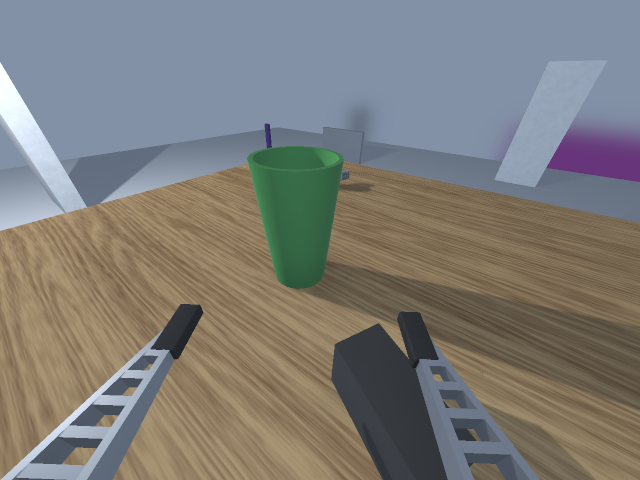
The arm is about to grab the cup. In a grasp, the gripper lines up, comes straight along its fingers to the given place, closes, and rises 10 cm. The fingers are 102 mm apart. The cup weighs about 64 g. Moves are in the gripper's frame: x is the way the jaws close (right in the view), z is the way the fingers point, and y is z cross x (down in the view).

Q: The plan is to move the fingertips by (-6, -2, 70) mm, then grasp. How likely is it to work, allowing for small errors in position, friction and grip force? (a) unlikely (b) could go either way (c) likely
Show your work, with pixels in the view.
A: Open fingertips: (235, 233) and (367, 238)
Their height above the table: 55 mm
Way in: clear.
The fingers overlap it by 8 mm from their tips.
They only catch its edge, so the first finger pushes it aside.
Answer: a
